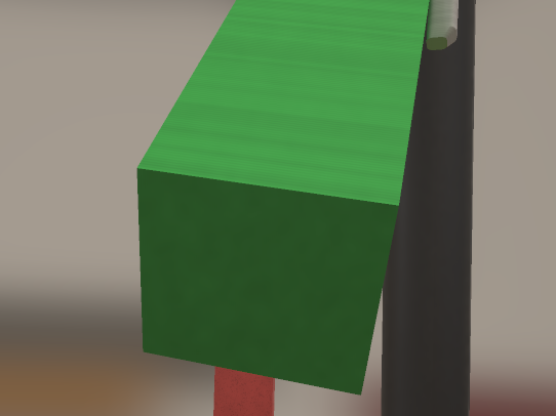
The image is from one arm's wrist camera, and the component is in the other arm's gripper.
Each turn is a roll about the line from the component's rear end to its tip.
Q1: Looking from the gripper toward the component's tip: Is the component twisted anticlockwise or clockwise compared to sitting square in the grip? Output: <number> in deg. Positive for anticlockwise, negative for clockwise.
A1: 11.8
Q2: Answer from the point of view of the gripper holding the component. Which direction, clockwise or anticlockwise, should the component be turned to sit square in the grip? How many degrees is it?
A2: clockwise, 11.8°
